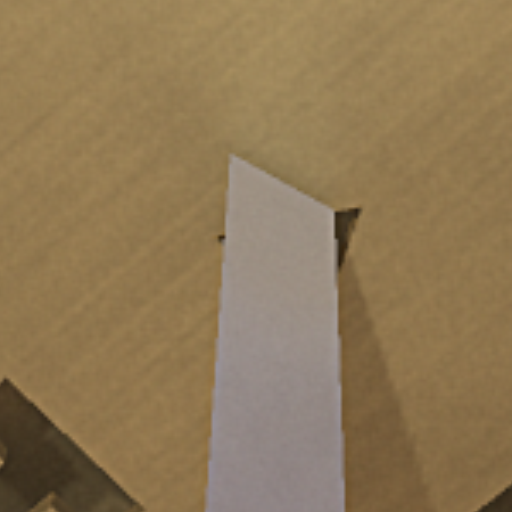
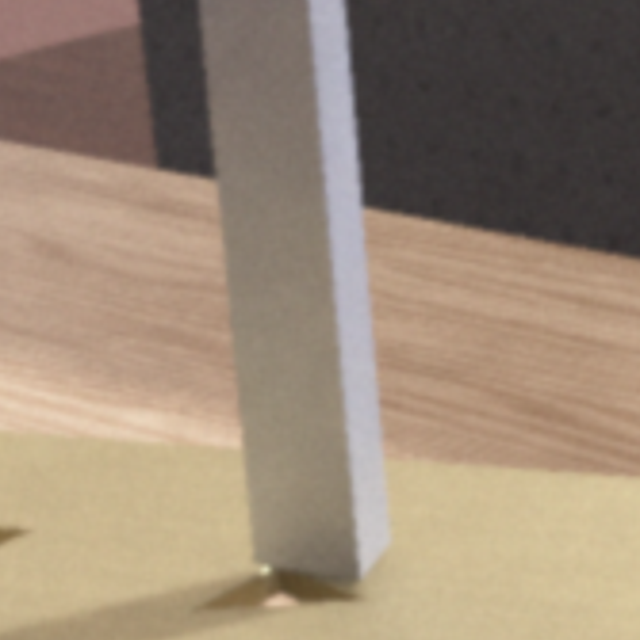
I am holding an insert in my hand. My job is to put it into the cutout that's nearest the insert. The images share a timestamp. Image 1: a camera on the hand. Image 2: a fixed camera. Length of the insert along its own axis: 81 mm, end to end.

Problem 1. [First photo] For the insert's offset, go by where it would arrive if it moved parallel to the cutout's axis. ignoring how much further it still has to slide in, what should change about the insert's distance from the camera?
make it farther
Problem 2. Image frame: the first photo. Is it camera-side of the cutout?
Yes.
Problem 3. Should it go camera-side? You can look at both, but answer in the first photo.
No.
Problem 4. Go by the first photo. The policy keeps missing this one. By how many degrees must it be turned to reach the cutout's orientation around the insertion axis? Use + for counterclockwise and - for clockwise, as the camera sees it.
43.1°
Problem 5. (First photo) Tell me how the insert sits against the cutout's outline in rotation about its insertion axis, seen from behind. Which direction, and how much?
Clockwise, 43.1 degrees
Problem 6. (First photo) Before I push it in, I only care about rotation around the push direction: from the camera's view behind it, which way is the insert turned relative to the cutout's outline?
Clockwise
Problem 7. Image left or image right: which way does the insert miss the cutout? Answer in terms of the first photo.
Image left
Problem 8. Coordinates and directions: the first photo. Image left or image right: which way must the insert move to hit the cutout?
Image right
